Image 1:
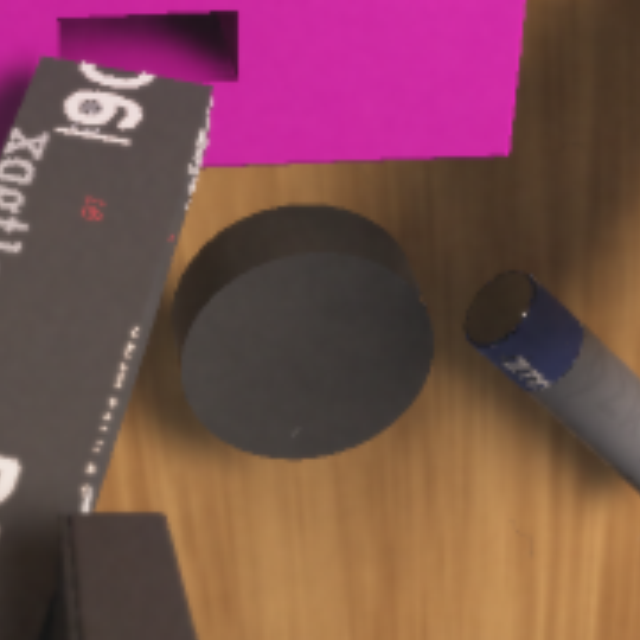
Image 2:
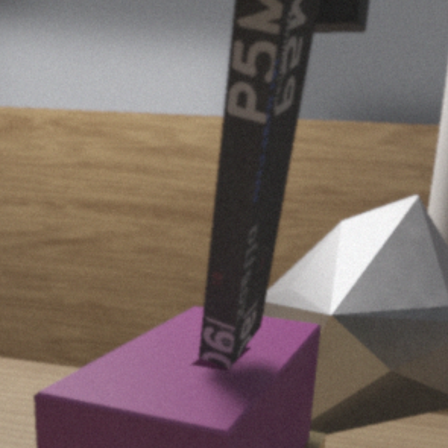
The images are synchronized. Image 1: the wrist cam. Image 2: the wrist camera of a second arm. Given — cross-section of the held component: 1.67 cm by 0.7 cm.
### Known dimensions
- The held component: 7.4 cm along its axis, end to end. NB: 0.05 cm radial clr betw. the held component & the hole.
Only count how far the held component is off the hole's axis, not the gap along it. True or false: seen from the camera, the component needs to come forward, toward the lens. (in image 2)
False
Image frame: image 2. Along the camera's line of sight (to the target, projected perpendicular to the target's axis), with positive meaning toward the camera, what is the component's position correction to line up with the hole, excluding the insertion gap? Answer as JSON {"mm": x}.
{"mm": -3.5}
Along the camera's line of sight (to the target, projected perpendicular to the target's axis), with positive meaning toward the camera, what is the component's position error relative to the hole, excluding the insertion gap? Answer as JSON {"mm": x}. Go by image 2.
{"mm": 3.5}
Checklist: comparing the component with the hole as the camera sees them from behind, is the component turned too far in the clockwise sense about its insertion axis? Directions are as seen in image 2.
Yes
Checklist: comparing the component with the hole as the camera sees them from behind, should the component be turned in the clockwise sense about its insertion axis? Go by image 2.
No
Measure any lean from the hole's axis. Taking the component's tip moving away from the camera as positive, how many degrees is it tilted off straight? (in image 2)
21°
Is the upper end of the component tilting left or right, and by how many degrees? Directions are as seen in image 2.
Right, 4 degrees
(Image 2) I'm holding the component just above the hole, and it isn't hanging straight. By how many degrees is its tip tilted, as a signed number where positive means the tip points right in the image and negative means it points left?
-4°
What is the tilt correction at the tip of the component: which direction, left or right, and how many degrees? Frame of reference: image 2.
Right, 4°
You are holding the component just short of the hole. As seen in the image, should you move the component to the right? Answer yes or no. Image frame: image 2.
No
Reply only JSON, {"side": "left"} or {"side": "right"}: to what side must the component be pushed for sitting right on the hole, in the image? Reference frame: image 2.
{"side": "left"}
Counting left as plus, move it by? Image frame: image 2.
1.6 mm
